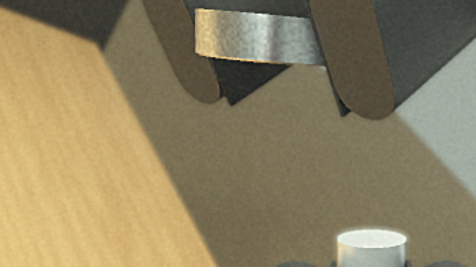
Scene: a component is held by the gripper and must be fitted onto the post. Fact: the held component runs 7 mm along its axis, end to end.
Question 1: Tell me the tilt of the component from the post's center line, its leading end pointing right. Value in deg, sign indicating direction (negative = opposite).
-3
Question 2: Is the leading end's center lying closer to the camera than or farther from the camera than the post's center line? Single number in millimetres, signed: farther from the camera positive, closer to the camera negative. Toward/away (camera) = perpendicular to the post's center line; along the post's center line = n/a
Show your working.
Leading end at [276, 60], post at [372, 238]
Gap along the axis ≈ 28.3 mm
Pushed straight on, it lands at [282, 218]
Its miss has a component of 20.6 px farther from the camera
Scale that way ≈ 1.41 px/mm
Offset = 20.6 / 1.41 = 14.6 mm
Final answer: 14.6
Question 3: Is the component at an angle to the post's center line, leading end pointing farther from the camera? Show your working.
If it were straight, the component would be seen about 90° from end-on
It's seen about 88° from end-on
Its back end leans 90 - 88 = 2° closer to the camera, so its leading end points farther from the camera
Final answer: yes
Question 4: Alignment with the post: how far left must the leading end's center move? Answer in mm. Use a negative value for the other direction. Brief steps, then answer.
Leading end at [276, 60], post at [372, 238]
Gap along the axis ≈ 28.3 mm
Pushed straight on, it lands at [282, 218]
Its miss has a component of 89.3 px left
Scale that way ≈ 5.69 px/mm
Offset = 89.3 / 5.69 = 15.7 mm
Final answer: -15.7
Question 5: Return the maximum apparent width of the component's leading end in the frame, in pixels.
157 px
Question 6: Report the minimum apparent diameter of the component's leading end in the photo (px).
6 px
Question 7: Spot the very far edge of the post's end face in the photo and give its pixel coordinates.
[369, 229]
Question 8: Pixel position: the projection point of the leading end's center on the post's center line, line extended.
[373, 64]
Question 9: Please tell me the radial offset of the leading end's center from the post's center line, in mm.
21.4 mm
